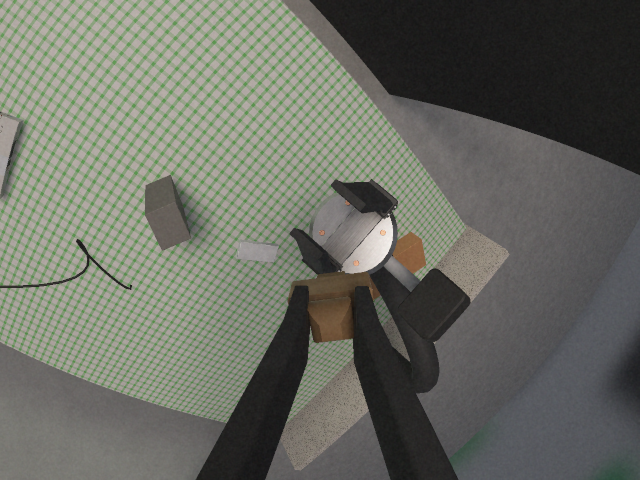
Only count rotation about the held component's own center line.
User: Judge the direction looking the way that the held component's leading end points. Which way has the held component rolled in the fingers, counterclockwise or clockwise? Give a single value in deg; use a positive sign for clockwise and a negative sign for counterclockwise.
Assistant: -9

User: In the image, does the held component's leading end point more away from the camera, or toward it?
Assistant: away

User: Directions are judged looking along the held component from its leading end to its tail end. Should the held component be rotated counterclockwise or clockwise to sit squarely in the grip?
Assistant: counterclockwise
